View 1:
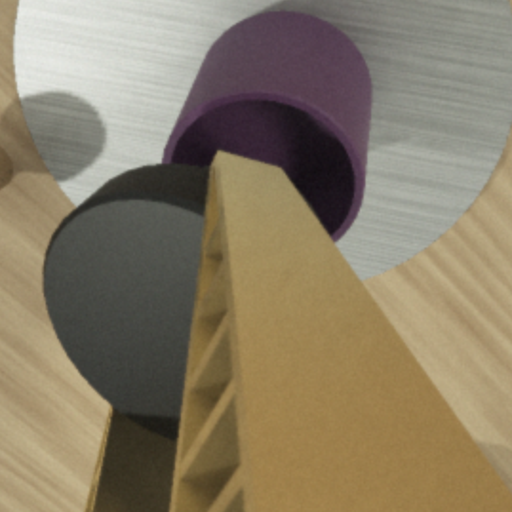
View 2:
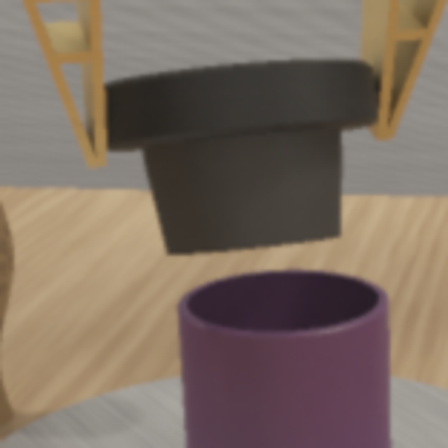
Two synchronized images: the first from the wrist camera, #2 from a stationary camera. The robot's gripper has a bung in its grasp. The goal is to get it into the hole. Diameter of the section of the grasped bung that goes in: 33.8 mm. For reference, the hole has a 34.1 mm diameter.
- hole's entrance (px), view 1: [260, 184]
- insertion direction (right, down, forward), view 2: [0.00, 0.95, 0.32]
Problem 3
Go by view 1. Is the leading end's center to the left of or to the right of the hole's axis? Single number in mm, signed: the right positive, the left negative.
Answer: 0
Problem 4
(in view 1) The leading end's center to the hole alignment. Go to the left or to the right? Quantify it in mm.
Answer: 0 mm
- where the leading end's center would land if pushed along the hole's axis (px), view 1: [253, 206]
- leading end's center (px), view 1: [245, 240]
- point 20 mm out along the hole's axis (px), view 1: [243, 249]
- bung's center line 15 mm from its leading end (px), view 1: [209, 284]
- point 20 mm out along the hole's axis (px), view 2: [279, 190]
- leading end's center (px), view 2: [254, 245]
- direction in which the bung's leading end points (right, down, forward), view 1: [0.44, -0.52, 0.73]
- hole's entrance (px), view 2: [283, 299]
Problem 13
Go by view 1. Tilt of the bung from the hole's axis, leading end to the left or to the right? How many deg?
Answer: 14° right
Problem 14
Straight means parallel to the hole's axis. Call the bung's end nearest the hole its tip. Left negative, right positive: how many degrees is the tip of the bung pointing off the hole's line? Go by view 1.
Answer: 14°
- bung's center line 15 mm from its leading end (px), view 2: [244, 159]
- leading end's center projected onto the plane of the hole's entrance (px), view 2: [257, 304]
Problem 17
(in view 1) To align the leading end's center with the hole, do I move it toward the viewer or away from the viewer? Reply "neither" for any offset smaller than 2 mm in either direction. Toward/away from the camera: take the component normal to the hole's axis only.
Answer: toward
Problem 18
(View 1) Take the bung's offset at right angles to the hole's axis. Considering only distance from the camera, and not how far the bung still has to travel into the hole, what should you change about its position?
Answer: Move it closer to the camera
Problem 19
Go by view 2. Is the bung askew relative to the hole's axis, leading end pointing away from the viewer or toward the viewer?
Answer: toward
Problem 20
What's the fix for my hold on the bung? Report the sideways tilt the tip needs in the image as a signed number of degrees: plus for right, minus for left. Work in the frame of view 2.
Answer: -4°
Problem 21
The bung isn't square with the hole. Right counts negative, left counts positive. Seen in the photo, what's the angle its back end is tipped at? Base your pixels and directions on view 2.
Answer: 4°
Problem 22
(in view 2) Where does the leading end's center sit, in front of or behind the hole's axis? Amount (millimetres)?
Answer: 2 mm in front
